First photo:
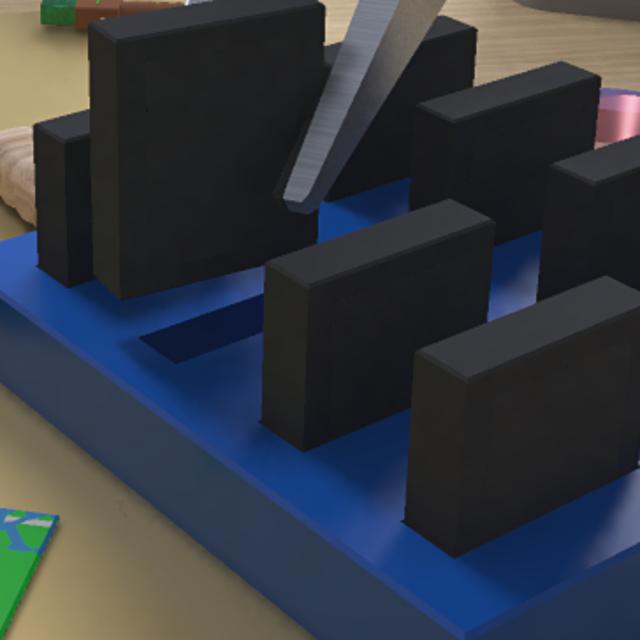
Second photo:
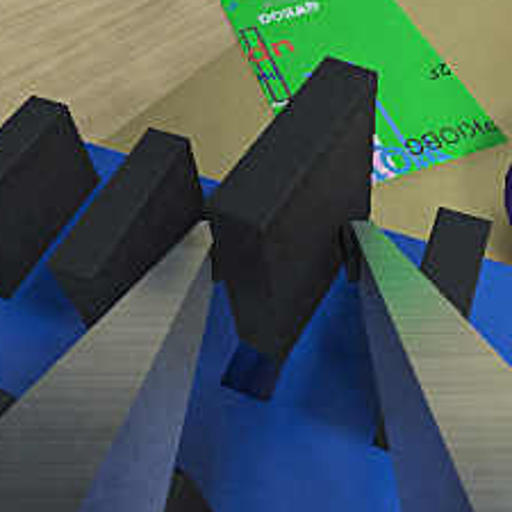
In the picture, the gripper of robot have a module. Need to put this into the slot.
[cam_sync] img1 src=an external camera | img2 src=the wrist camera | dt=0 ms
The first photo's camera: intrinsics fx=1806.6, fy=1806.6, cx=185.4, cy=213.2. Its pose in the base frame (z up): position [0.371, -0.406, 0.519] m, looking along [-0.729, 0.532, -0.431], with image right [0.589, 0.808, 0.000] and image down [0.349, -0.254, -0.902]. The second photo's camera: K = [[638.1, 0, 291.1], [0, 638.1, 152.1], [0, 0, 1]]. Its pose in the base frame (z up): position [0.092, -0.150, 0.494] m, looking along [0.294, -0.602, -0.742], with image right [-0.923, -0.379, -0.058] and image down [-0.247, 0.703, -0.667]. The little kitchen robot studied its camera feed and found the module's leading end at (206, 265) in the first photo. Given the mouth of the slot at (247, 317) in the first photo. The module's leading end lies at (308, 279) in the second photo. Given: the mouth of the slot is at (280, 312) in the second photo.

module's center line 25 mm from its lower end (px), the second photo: (304, 216)
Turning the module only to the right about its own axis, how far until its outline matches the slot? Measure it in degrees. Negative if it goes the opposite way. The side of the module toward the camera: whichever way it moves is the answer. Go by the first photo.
+8
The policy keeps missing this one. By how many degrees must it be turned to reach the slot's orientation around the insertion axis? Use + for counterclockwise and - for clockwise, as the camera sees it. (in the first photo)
8°
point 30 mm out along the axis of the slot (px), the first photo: (250, 175)
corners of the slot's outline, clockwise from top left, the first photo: (137, 337), (313, 275), (354, 298), (175, 364)
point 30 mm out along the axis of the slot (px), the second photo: (270, 244)
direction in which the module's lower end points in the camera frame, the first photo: [0.00, 0.90, 0.43]
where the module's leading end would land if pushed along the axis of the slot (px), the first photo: (206, 314)
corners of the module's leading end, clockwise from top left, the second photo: (330, 209), (366, 224), (282, 362), (243, 340)
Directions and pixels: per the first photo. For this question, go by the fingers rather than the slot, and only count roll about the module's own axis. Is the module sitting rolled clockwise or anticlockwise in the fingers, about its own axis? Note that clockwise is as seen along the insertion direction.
clockwise
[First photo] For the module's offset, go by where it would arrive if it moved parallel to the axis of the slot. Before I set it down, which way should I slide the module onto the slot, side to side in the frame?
Right
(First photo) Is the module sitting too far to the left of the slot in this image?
Yes
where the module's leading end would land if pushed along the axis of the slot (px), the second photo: (310, 301)
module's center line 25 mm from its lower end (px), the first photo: (207, 145)
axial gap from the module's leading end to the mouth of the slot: 10.6 mm
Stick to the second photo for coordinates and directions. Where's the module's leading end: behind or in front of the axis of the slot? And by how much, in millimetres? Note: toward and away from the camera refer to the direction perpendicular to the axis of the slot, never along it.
2.3 mm behind
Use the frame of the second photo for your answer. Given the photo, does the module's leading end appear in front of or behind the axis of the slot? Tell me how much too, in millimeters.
2.3 mm behind
